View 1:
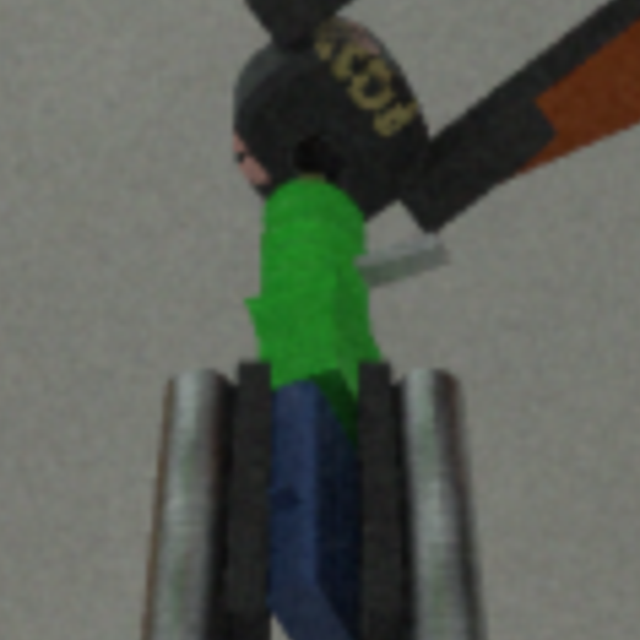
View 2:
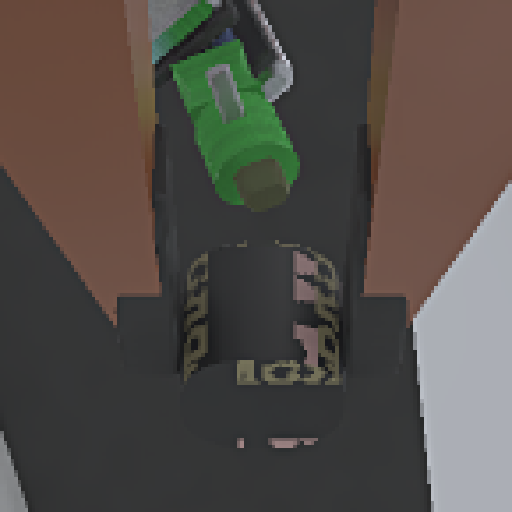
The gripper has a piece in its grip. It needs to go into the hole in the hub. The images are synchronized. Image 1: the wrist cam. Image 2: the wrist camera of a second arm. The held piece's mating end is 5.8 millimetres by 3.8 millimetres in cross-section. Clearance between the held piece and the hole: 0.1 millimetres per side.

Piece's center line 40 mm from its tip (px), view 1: x=314, y=546
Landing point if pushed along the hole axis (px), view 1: x=307, y=153
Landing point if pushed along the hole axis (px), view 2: x=268, y=296
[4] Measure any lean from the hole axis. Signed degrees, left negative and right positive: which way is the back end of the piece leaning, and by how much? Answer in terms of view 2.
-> -14°
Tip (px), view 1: x=314, y=195
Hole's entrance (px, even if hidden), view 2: x=251, y=295
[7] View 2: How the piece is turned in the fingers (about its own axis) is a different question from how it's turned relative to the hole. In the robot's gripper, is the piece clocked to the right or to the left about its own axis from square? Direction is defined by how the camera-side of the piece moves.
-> Right
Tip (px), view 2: x=267, y=198
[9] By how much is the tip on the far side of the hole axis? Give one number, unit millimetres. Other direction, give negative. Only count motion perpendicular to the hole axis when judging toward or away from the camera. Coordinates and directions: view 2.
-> 0.2
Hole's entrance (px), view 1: x=320, y=166
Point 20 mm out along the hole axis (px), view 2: x=252, y=160
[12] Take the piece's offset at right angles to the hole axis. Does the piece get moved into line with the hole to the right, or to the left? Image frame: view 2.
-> left
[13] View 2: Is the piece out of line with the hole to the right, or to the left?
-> right
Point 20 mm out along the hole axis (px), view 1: x=333, y=229
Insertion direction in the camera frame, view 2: [0.00, 0.80, -0.60]
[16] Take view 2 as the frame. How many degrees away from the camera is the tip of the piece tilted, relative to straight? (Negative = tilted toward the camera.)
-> -15°
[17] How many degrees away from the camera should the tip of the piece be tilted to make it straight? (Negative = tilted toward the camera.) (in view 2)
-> 15°
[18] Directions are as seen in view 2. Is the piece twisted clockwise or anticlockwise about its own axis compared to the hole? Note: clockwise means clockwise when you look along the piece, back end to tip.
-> Clockwise
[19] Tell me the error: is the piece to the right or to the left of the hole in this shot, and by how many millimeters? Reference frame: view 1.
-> To the left, 1.0 millimeters
